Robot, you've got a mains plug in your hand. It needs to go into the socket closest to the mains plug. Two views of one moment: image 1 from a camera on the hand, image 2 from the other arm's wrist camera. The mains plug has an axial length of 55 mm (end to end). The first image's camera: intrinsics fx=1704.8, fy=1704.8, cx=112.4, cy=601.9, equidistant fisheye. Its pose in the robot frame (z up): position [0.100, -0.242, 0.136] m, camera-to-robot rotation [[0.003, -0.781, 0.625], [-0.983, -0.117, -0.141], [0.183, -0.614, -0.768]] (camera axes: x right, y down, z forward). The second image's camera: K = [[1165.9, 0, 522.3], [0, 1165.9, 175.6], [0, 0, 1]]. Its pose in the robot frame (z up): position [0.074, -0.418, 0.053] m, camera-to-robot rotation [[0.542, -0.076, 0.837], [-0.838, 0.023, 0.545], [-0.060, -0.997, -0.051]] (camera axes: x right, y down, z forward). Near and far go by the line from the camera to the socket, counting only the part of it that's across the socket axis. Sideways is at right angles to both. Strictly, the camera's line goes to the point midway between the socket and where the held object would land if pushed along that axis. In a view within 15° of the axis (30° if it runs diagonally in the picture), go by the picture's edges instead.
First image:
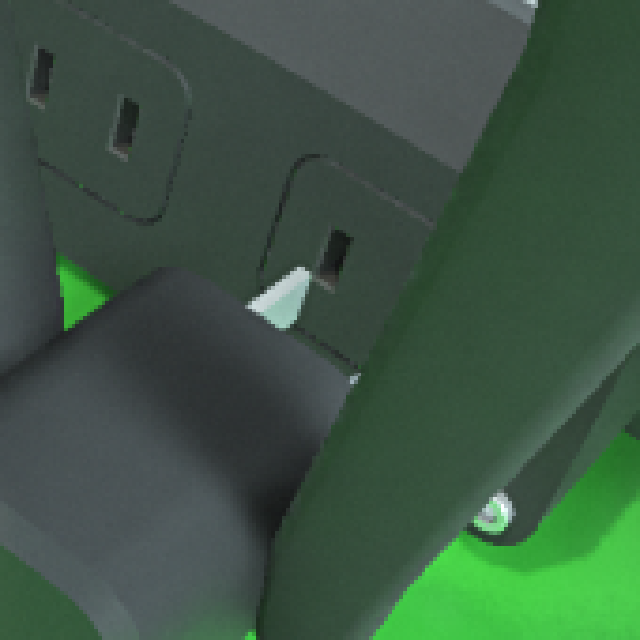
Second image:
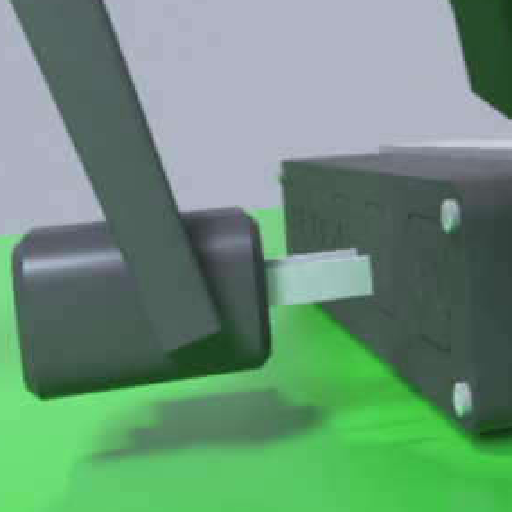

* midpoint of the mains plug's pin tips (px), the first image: (350, 325)
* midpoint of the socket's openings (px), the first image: (379, 290)
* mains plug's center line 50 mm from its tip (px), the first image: (21, 597)
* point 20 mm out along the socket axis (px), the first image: (276, 374)
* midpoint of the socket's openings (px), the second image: (427, 280)
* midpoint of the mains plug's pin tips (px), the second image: (365, 270)
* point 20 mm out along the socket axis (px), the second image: (314, 292)
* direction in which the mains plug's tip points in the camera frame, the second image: [0.95, -0.10, 0.30]
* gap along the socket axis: 11.4 mm
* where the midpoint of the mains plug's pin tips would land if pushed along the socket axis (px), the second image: (429, 263)
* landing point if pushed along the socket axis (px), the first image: (406, 279)
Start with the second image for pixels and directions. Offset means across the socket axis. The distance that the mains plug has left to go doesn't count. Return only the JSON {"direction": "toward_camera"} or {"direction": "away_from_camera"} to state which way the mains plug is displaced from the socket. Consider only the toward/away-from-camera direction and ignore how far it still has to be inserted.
{"direction": "toward_camera"}
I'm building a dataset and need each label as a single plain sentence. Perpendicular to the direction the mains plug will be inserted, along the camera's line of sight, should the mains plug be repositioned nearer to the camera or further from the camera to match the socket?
It should be repositioned further from the camera.
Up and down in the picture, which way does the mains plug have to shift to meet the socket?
Down
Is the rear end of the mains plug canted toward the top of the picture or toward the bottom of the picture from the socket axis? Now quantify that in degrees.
down, 1°
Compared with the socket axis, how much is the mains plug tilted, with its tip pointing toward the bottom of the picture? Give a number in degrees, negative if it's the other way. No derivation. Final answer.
-1
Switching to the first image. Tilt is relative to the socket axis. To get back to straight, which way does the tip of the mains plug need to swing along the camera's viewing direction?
Away from the camera
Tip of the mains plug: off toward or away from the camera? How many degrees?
Toward, 2°
